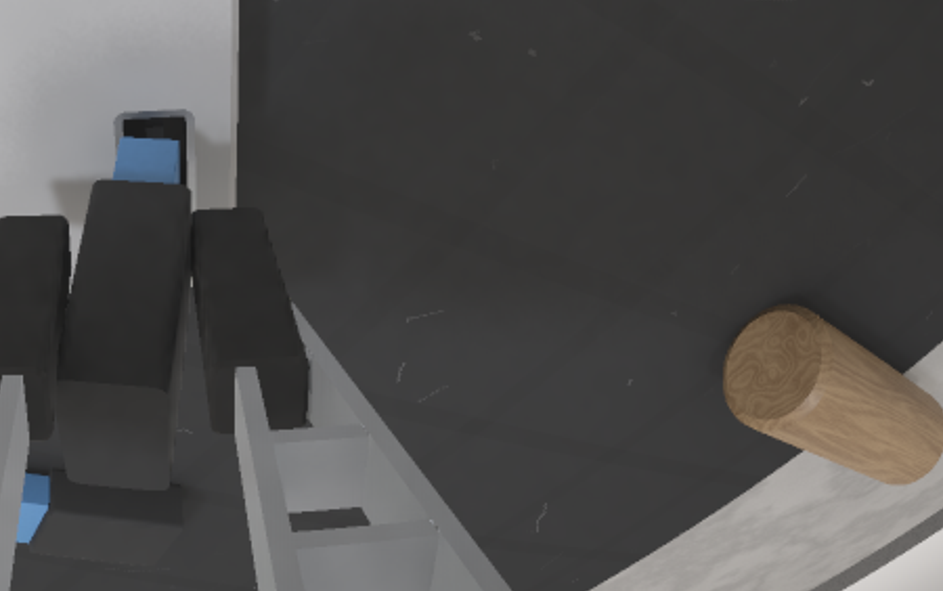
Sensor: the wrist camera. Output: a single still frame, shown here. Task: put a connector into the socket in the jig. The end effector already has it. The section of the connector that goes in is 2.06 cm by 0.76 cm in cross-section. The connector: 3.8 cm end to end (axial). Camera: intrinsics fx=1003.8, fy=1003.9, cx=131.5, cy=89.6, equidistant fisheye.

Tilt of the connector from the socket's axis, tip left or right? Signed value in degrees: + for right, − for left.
8.0
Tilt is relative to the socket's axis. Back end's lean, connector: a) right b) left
b
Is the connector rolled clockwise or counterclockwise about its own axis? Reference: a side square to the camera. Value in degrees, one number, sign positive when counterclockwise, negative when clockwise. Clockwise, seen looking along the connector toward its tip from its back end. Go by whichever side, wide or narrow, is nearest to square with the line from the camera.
7.2
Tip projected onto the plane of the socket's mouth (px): (150, 175)
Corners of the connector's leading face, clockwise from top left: (120, 135), (179, 139), (180, 246), (126, 243)
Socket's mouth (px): (157, 175)
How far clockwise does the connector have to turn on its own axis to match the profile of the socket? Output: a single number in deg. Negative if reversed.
-1.2
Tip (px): (151, 194)
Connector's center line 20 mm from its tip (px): (133, 311)
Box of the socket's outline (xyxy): [122, 115, 188, 230]
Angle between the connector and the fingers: 24.7°
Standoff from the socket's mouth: 0.37 cm
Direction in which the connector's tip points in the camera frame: [0.12, -0.64, 0.76]
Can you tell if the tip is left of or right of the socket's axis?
Left
